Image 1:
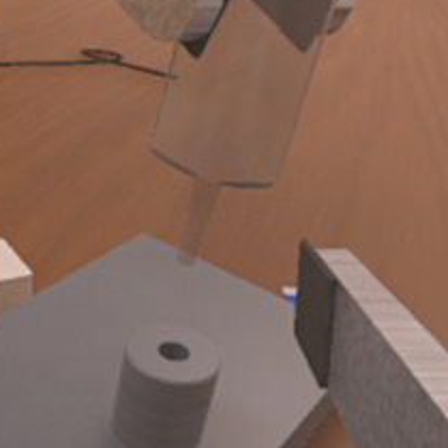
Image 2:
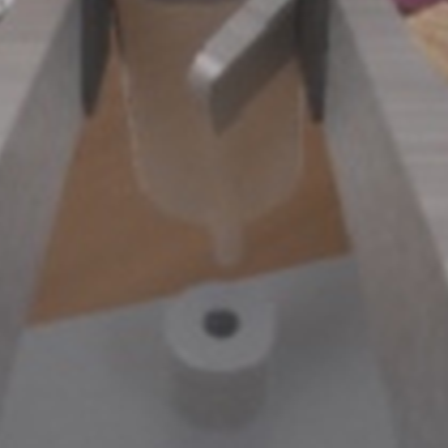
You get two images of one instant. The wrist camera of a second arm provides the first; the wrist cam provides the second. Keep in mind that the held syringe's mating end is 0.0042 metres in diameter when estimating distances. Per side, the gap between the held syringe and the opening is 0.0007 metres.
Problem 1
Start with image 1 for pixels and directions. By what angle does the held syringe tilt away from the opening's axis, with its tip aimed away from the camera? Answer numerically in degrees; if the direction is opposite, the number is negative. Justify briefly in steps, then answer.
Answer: If it were straight, the held syringe would be seen about 60° from end-on
It's seen about 64° from end-on
Its back end leans 64 - 60 = 4° away from the camera, so its tip points toward the camera
Answer: -4
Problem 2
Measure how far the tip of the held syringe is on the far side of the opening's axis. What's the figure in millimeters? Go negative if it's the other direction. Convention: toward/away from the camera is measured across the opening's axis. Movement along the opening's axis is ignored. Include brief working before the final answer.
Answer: Image 1: tip at (184, 260), opening at (173, 351)
Image 2: tip at (228, 257), opening at (221, 323)
Let g be the gap along the axis, d the offset away from image 1's camera, and s the offset to the right in image 1
s ≈ -1.5 mm
In image 1 it looks 14.2 mm out along the axis: 0.81 g + 0.58 d = 14.2
In image 2 it looks 8.8 mm out along the axis: 0.6 g - 0.57 d + 0.56 s = 8.8
Solving: g = 16.9 mm, d = 0.9 mm
Answer: +0.9
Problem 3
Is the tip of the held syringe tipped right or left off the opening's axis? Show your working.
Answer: Tip at (184, 260)
30 mm back along its center line: (237, 80)
If it were straight, that would be at (223, 80)
The difference has a component of 13.8 px right
At about 7.01 px/mm, that's 13.8 / 7.01 = 2.0 mm
Its back end leans asin(2.0 / 30) = 4° that way, so its tip points left
Answer: Left
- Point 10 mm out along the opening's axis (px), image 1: (185, 301)
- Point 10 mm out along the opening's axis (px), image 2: (223, 280)
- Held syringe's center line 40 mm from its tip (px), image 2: (206, 15)
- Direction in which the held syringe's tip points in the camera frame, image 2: [0.06, 0.83, 0.56]
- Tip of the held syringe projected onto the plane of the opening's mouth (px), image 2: (224, 332)
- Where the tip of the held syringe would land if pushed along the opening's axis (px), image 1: (165, 346)
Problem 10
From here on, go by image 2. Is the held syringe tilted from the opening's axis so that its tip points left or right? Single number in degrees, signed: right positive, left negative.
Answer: +5
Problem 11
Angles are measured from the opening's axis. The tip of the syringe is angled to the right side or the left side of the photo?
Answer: It is angled to the right side.
